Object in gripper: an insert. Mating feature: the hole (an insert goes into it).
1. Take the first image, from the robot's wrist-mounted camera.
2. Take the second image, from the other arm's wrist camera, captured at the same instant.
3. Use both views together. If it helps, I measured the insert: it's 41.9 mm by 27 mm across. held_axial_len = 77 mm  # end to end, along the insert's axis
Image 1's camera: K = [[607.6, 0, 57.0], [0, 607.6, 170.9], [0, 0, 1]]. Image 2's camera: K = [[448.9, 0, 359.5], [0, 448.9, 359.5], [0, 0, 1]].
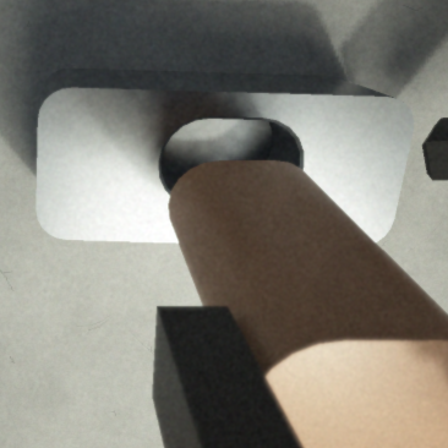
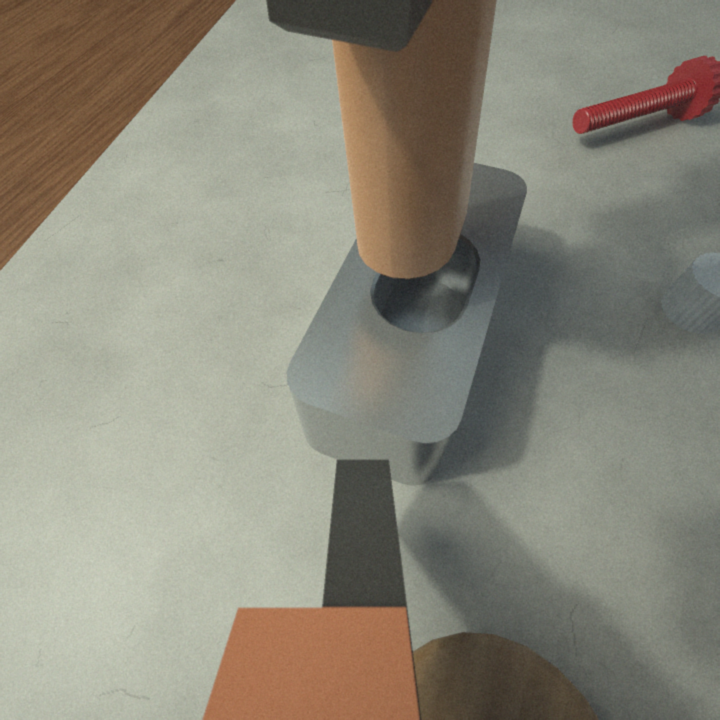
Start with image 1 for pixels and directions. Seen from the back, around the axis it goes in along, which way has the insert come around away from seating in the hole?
Counterclockwise
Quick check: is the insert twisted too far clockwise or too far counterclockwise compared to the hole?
counterclockwise
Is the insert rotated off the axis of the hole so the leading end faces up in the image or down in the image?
Up
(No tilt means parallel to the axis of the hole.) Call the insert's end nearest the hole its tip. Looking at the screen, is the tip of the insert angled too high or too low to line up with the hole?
Too high
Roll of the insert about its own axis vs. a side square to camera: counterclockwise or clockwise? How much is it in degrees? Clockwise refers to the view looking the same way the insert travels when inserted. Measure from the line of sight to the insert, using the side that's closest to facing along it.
Clockwise, 36°
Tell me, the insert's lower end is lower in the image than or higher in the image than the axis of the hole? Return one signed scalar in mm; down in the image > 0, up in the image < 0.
6
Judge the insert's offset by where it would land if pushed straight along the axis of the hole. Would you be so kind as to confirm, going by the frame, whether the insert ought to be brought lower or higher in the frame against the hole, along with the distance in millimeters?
Higher, 6 mm
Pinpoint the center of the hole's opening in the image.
x=231, y=164
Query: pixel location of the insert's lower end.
x=241, y=205
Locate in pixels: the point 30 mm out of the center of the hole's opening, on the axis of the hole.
x=262, y=199
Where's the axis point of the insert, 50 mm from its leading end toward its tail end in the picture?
x=310, y=309
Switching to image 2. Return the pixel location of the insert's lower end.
x=413, y=223
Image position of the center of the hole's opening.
x=426, y=275
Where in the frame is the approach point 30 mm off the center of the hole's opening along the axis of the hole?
x=439, y=196
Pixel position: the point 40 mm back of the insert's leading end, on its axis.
x=416, y=73
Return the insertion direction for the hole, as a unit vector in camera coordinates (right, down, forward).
[0.01, 0.51, 0.86]
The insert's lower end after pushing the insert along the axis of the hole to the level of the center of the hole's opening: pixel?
x=408, y=267
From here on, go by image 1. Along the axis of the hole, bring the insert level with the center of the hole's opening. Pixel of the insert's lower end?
x=224, y=184
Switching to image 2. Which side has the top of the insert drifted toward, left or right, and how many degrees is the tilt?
Left, 4°
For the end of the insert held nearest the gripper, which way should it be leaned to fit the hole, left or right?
right
